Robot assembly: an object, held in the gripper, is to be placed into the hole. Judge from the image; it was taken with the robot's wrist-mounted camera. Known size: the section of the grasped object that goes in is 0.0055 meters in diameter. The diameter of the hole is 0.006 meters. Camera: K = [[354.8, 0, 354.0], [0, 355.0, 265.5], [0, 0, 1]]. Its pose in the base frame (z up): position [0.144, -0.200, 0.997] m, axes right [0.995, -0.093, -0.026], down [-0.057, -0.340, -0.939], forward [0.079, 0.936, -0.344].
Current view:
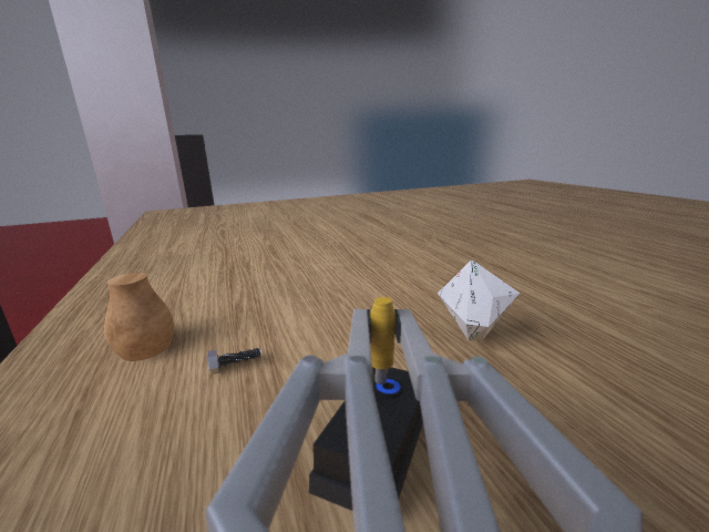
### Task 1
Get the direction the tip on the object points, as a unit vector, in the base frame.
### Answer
[-0.03, -0.03, -1.00]
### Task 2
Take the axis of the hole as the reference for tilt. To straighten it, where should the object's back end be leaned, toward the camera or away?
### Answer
It should be leaned away from the camera.
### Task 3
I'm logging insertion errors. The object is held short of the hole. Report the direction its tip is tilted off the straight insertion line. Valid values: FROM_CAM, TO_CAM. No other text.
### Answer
FROM_CAM
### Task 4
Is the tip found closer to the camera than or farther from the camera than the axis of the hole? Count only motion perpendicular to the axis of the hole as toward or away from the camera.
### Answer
closer
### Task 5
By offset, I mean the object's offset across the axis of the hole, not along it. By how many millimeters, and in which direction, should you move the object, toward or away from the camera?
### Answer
2.4 mm away from the camera
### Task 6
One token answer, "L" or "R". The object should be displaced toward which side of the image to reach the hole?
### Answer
R
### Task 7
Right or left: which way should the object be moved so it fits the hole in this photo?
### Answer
right
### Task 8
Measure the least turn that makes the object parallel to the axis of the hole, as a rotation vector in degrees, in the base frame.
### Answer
[-2, 0, 0]
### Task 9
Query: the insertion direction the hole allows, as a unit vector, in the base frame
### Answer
[-0.04, -0.07, -1.00]
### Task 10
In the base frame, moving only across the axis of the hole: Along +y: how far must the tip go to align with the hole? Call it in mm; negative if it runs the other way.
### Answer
1.7
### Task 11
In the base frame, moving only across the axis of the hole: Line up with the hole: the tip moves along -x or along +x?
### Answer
+x
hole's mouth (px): (388, 386)
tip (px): (380, 382)
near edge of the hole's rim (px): (388, 389)
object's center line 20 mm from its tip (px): (382, 345)
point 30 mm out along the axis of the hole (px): (390, 329)
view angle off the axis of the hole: 56°
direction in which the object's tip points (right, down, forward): [-0.01, 0.95, 0.31]
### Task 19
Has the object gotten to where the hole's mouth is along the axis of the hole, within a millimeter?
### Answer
no
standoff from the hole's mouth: 3.6 mm
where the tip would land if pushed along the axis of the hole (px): (380, 388)
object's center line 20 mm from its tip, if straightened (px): (381, 344)
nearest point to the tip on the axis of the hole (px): (388, 379)
